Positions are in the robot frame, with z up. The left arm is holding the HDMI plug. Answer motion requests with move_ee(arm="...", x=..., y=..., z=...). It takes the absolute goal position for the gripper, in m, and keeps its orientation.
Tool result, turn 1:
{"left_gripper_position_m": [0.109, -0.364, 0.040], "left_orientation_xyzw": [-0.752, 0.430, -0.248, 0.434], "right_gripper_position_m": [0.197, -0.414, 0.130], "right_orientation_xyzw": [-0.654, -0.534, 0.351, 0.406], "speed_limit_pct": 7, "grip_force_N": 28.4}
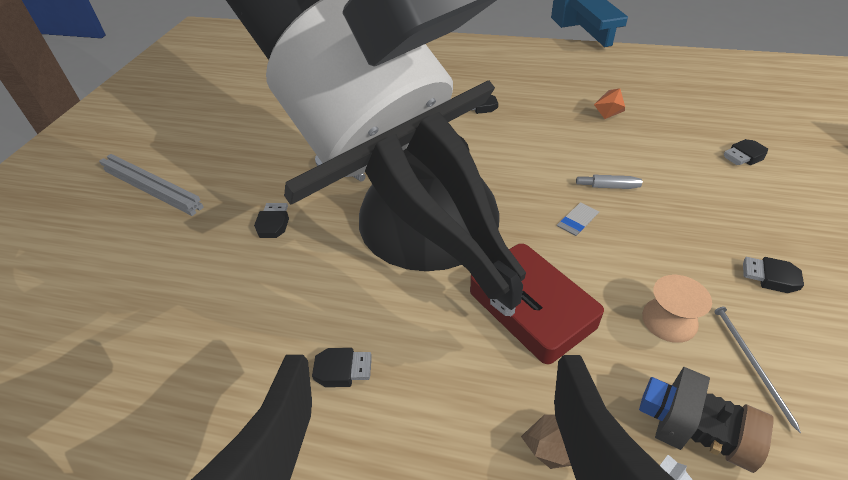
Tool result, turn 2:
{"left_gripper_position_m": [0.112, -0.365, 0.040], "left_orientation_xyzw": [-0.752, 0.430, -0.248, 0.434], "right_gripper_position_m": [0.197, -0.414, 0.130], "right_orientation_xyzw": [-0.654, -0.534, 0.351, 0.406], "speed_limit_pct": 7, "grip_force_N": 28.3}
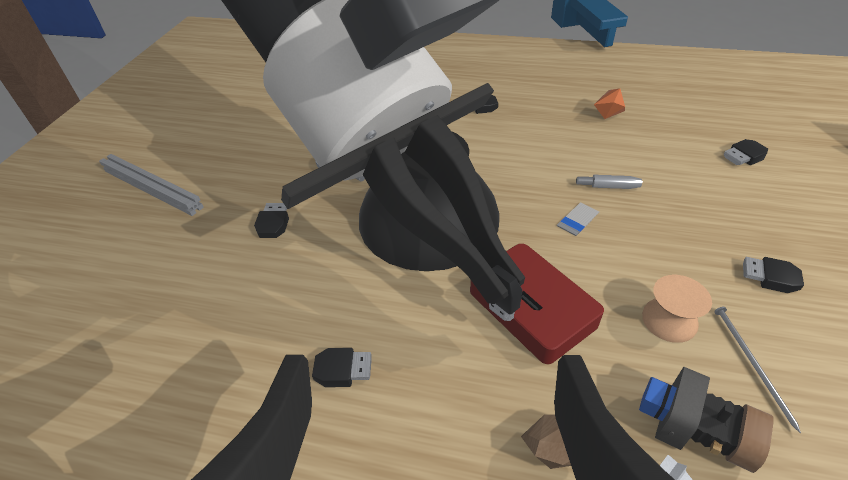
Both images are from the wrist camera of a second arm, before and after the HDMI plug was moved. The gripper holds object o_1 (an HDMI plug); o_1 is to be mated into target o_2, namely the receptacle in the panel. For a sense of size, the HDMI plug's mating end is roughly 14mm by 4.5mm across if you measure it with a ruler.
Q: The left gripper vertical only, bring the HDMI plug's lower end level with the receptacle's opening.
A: move_ee(arm="left", x=0.112, y=-0.365, z=0.031)
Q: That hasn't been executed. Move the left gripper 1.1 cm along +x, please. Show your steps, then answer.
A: Now at [0.112, -0.365, 0.040]
Move by [0.011, 0.000, 0.000]
x: 0.112 + 0.011 = 0.123
y: -0.365 + 0.000 = -0.365
z: 0.040 + 0.000 = 0.040
So: move_ee(arm="left", x=0.123, y=-0.365, z=0.040)
